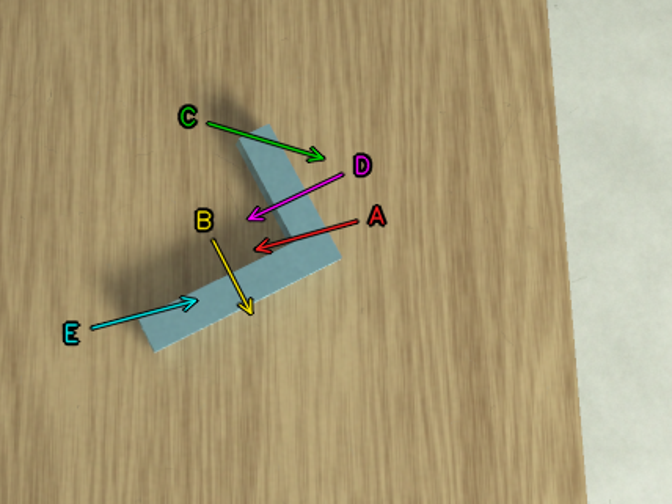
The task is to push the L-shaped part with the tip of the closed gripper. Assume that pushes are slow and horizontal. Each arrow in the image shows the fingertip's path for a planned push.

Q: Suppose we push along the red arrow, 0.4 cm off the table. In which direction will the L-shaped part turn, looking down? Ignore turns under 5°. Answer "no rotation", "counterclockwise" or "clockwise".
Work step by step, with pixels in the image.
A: The push goes from (356, 221) to (256, 249).
In the image, it goes mostly left.
The center of mass is at (254, 251).
The push's line passes through the center of mass.
Pushing left, through the center of mass, slides it with almost no turn.
Answer: no rotation
